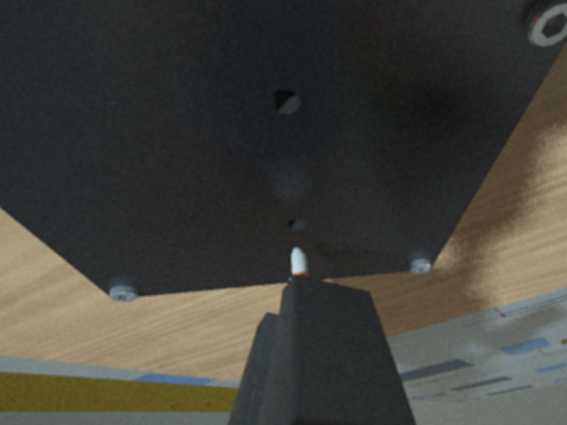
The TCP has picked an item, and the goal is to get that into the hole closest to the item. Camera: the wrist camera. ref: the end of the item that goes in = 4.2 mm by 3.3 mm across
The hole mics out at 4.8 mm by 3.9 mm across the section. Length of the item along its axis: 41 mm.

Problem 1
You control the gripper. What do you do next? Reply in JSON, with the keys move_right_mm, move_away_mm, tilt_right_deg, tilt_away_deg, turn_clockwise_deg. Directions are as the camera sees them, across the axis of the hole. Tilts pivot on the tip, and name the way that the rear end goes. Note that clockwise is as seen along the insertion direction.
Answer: {"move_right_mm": 0.1, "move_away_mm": 0.2, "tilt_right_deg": 0, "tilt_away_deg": 0, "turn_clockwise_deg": 0}
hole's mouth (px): [295, 225]
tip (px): [296, 250]
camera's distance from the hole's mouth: 9.3 cm
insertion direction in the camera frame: [-0.15, -0.86, 0.48]
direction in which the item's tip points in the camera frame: [-0.15, -0.86, 0.48]
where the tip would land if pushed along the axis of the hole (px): [294, 224]
